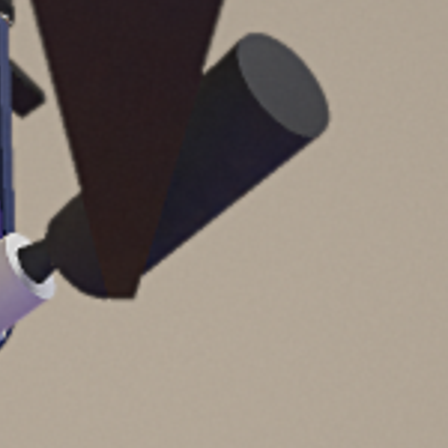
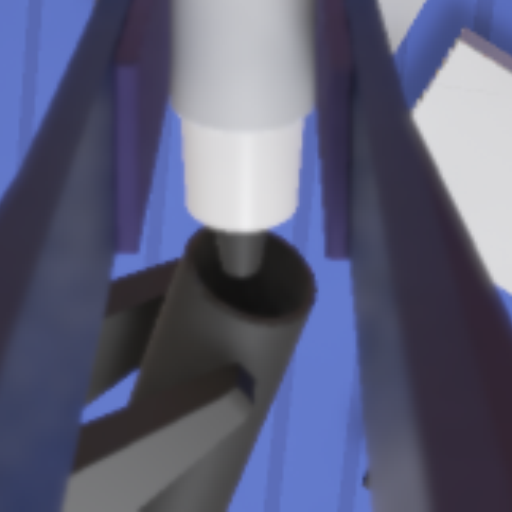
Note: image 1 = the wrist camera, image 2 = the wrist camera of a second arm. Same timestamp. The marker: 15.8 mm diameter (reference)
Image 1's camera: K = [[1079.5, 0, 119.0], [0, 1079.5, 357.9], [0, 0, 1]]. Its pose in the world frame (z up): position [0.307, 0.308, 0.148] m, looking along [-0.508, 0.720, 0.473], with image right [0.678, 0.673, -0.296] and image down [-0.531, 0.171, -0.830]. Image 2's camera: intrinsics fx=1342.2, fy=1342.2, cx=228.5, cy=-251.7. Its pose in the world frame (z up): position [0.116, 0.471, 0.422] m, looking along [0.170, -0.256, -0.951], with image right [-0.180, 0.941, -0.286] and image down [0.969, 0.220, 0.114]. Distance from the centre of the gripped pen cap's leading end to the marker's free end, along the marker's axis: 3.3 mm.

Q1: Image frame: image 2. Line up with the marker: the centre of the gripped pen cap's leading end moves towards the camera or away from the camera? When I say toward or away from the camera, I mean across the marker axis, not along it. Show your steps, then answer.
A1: Image 2: leading end at (251, 269), marker at (241, 265)
Image 1: leading end at (87, 254), marker at (67, 242)
Let g be the gap along the axis, d the offset away from image 2's camera, and s the offset to the right in image 2
s ≈ 1.4 mm
In image 2 it looks 0.4 mm out along the axis: 0.86 g - 0.51 d = 0.4
In image 1 it looks 3.9 mm across the axis (down is positive): 0.61 d + 0.8 s = 3.9
Solving: g = 3.2 mm, d = 4.6 mm
Final answer: towards
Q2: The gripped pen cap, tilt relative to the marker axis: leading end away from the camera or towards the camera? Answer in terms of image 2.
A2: towards
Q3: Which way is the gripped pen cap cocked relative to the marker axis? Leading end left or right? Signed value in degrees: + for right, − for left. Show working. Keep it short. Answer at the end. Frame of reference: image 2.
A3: Leading end at (251, 269)
30 mm back along its center line: (187, 430)
If it were straight, that would be at (249, 471)
The difference has a component of 62.7 px left
At about 7.19 px/mm, that's 62.7 / 7.19 = 8.7 mm
Its tail end leans asin(8.7 / 30) = 17° that way, so its leading end points right
Final answer: 17
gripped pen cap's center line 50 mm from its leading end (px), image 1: (277, 90)
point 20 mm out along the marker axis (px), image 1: (154, 185)
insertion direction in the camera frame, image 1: [-0.79, 0.46, 0.40]
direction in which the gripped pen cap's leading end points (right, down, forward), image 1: [-0.59, 0.43, 0.68]
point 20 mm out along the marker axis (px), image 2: (239, 405)
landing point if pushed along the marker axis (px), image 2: (251, 246)
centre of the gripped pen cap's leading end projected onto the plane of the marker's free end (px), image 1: (73, 263)
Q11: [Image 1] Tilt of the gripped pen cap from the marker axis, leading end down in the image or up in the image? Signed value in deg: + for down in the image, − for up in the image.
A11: 7
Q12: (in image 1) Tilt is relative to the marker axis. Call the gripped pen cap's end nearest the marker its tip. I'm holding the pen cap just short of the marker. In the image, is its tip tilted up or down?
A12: Down
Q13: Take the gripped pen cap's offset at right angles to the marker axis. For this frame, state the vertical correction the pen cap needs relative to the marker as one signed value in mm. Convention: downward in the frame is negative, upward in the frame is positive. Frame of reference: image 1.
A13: +4.0 mm
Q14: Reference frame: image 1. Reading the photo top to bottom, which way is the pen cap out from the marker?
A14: Toward the bottom
